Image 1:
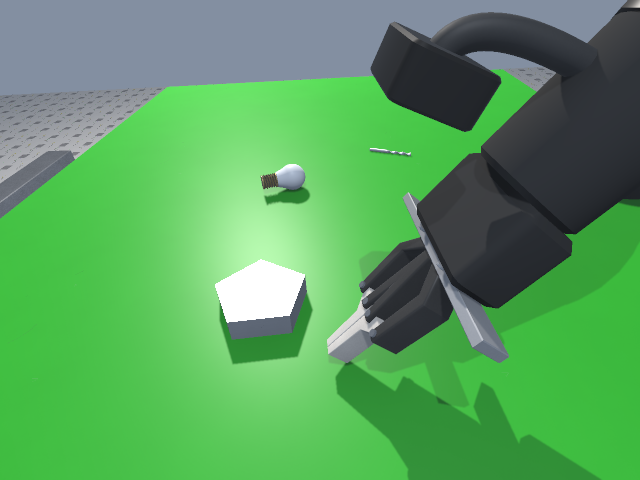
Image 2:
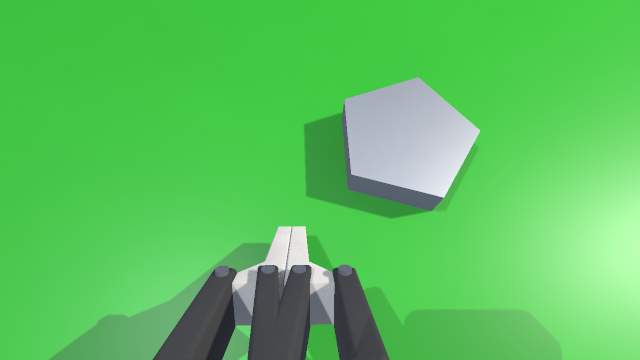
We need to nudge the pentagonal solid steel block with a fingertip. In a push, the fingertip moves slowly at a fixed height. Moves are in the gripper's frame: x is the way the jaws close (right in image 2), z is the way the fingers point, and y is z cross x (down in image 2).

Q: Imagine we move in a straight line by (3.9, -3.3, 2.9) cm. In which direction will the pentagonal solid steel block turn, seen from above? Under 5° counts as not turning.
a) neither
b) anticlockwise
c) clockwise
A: c
